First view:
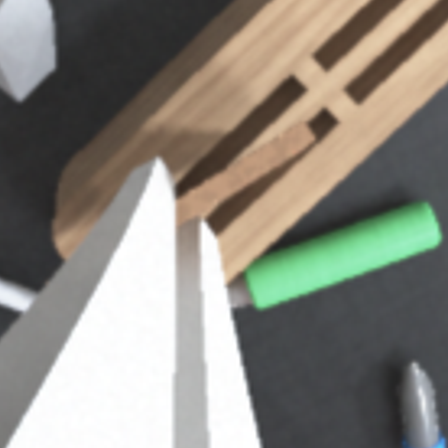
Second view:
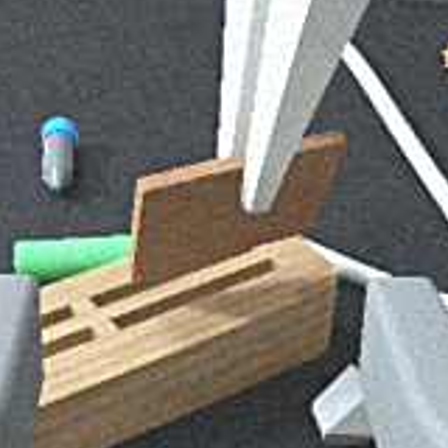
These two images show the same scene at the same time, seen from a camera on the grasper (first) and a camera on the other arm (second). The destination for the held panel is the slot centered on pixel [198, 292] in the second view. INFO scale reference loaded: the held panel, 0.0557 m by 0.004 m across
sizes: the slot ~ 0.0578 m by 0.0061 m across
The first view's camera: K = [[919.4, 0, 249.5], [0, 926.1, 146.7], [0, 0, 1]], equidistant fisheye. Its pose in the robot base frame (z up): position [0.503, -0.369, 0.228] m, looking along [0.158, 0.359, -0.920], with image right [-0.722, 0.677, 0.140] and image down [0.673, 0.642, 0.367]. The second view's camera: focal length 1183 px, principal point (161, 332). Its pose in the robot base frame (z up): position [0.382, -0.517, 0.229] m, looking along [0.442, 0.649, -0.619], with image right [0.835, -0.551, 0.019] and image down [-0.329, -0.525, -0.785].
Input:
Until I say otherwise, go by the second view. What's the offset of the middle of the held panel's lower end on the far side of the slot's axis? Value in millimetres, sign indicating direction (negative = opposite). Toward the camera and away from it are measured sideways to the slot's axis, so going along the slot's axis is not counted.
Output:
5
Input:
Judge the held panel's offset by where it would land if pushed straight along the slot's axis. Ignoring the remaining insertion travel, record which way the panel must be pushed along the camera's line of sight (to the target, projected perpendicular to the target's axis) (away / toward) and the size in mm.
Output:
Toward, 5 mm
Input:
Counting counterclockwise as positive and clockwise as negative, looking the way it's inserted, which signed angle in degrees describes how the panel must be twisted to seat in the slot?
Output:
13°
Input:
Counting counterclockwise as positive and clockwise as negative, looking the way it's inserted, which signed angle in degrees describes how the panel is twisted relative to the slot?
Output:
-13°
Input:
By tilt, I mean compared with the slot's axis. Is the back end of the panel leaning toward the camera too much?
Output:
Yes
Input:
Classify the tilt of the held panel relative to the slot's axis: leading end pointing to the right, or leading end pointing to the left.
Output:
Left
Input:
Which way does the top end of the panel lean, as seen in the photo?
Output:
Right
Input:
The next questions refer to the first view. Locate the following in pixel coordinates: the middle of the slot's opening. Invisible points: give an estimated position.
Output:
(212, 164)
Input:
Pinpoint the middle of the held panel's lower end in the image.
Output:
(195, 206)
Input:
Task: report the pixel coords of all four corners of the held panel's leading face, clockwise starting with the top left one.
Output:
(90, 262), (293, 135), (302, 150), (99, 277)
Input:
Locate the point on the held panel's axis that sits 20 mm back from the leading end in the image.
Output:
(189, 208)
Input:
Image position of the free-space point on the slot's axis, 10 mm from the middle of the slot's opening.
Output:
(217, 180)
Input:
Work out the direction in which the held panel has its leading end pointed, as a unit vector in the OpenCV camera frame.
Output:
[0.01, 0.05, 1.00]
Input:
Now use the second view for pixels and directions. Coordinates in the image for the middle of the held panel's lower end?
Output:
(220, 250)
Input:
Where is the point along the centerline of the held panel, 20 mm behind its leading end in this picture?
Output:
(230, 213)
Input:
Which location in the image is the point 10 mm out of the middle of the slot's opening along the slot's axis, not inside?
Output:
(199, 264)
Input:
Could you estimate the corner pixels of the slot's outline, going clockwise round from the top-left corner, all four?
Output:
(108, 319), (270, 257), (283, 267), (119, 330)
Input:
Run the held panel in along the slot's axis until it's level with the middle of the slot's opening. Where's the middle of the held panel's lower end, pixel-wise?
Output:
(218, 283)
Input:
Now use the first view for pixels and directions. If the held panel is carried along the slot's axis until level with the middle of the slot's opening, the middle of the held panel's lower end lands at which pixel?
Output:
(191, 185)
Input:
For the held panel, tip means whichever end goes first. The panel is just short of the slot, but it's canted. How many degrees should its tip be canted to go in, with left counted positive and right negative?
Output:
+3°
